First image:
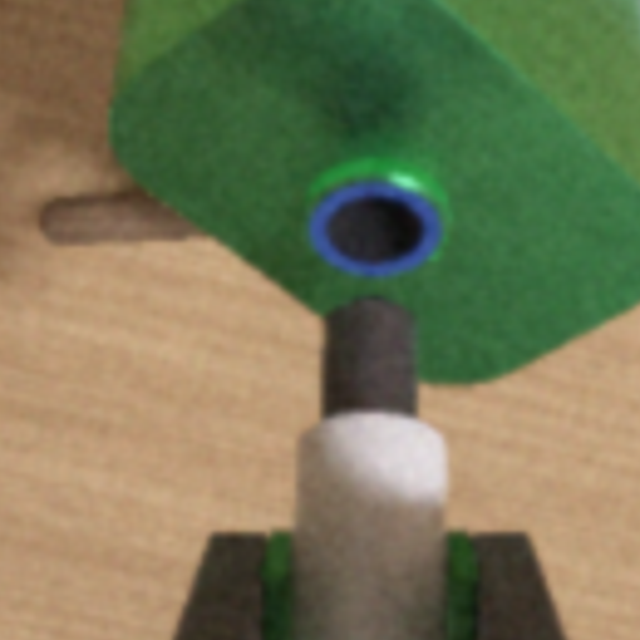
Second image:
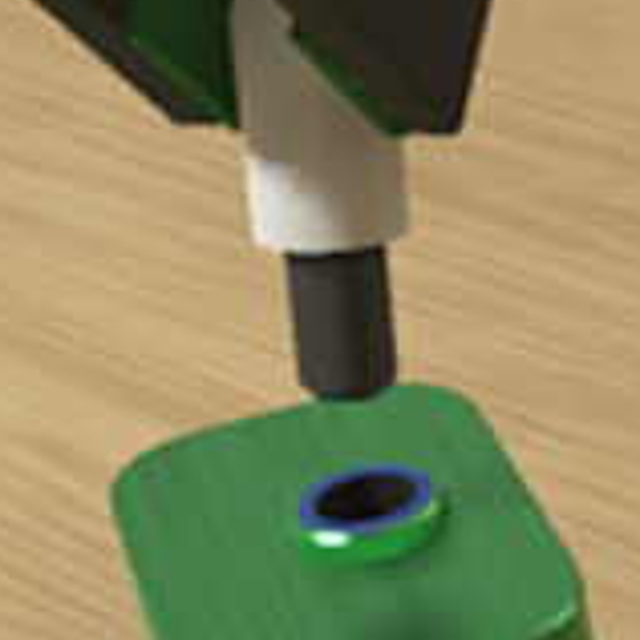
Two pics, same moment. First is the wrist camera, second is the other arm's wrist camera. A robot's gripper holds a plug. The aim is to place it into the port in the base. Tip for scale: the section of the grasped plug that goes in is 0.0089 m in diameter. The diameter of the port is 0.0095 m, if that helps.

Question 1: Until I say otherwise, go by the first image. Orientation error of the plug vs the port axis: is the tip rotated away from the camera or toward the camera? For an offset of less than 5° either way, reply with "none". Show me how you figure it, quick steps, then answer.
Tip at x=369, y=312
30 mm back along its center line: x=369, y=615
If it were straight, that would be at x=368, y=578
The difference has a component of 43.8 px away from the camera
At about 6.71 px/mm, that's 43.8 / 6.71 = 6.5 mm
Its rear end leans asin(6.5 / 30) = 13° that way, so its tip points toward the camera
=> Toward

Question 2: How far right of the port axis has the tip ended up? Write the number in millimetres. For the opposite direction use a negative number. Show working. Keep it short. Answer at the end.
Tip at x=369, y=312, port at x=375, y=230
Gap along the axis ≈ 10.2 mm
Pushed straight in, it lands at x=370, y=234
Its miss has a component of 5.1 px left
Scale that way ≈ 10.5 px/mm
Offset = 5.1 / 10.5 = 0.5 mm
=> -0.5

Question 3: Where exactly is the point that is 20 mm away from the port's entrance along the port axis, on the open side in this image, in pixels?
x=374, y=389

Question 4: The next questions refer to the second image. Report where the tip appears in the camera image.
x=350, y=393

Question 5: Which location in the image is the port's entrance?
x=365, y=498

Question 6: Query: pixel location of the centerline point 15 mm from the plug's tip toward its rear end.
x=332, y=221

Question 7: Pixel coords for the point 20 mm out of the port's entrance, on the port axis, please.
x=318, y=293

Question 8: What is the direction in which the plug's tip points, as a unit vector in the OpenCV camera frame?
[0.04, 0.90, 0.43]

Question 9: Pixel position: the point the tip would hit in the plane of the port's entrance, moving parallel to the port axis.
x=373, y=495
